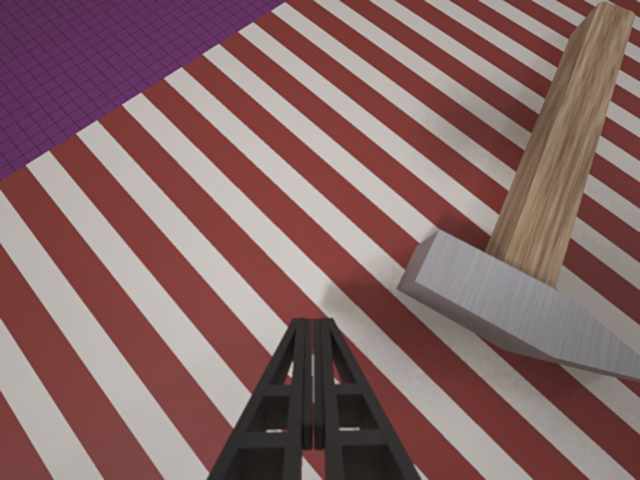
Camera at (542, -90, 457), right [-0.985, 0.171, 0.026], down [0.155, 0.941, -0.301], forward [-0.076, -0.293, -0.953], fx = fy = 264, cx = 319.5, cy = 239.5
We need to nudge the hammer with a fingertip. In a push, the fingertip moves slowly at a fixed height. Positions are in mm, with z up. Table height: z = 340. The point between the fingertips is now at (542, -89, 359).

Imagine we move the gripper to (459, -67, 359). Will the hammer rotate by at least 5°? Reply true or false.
true
